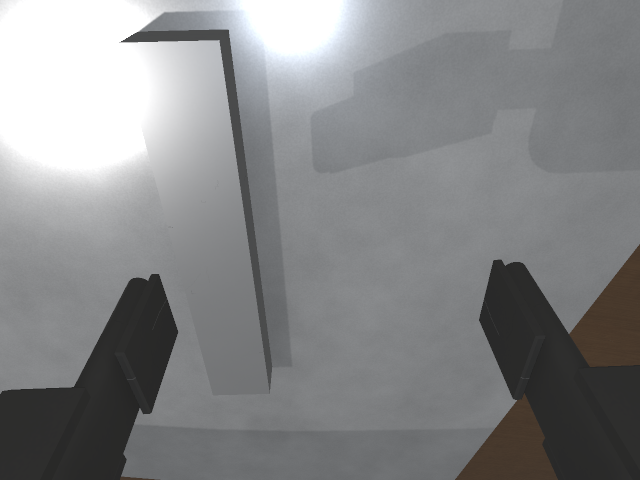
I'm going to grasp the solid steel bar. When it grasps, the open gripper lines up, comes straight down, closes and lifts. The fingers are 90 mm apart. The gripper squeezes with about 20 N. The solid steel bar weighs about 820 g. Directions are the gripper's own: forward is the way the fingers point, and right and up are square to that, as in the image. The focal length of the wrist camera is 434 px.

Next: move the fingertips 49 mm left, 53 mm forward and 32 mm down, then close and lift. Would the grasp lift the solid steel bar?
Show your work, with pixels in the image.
Open fingertips: (106, 275) and (316, 267)
Their height above the table: 21 mm
Way in: clear.
Between the pads: nothing. They close 2 mm short of it.
Answer: No.
